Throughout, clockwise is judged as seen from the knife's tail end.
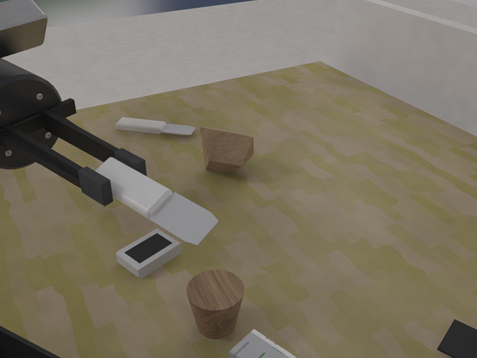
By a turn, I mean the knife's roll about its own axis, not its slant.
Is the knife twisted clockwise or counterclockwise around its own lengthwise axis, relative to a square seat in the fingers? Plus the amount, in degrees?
Clockwise, 20°
